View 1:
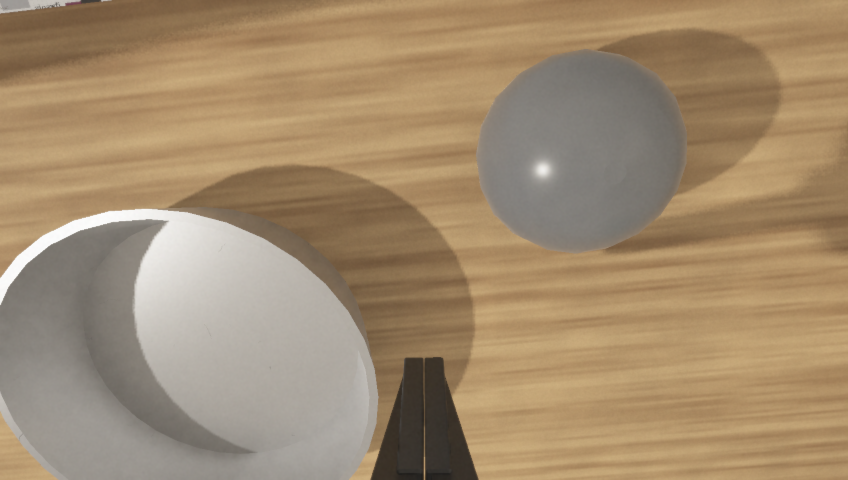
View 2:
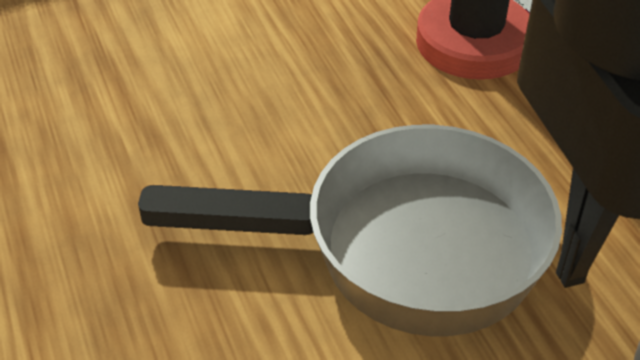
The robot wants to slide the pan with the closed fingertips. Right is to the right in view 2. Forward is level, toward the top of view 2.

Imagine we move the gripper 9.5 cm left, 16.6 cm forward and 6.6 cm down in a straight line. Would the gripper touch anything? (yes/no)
yes
